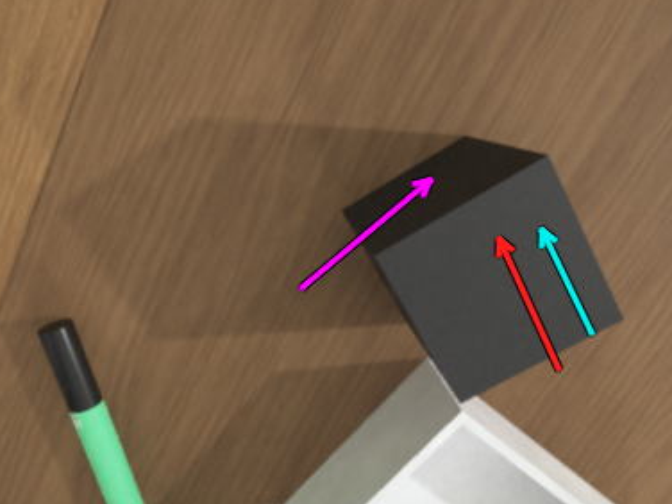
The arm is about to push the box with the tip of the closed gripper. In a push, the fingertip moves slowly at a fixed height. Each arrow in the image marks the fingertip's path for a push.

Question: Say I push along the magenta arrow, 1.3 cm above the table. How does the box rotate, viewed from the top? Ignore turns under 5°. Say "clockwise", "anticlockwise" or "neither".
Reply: clockwise
